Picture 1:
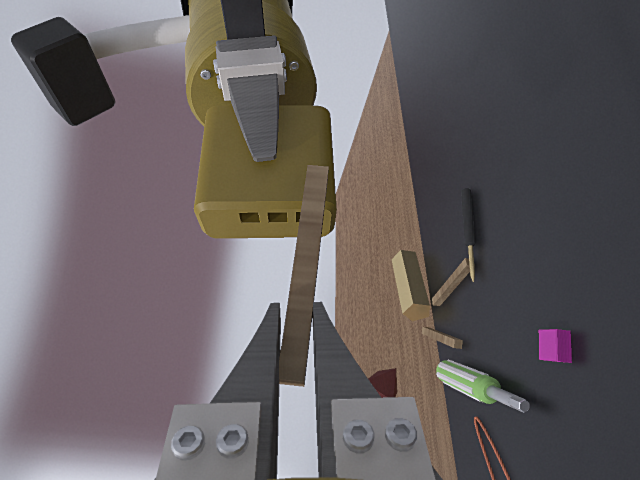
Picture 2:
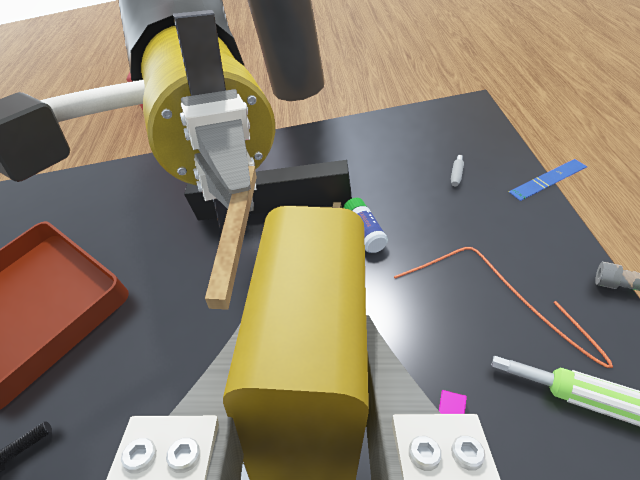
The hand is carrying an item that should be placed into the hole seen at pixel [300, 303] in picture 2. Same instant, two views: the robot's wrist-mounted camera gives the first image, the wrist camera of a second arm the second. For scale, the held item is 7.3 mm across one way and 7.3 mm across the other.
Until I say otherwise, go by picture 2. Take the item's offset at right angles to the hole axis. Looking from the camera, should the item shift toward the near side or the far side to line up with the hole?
Near side

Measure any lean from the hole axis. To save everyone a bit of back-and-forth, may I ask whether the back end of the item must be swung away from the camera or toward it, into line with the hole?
Away

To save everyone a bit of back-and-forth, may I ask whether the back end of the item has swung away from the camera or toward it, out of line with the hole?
Toward

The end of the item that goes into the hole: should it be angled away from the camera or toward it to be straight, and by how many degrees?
Toward the camera, 7°

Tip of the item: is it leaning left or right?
Right.

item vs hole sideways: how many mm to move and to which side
29 mm, right

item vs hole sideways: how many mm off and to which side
29 mm, left

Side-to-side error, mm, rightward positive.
-29 mm
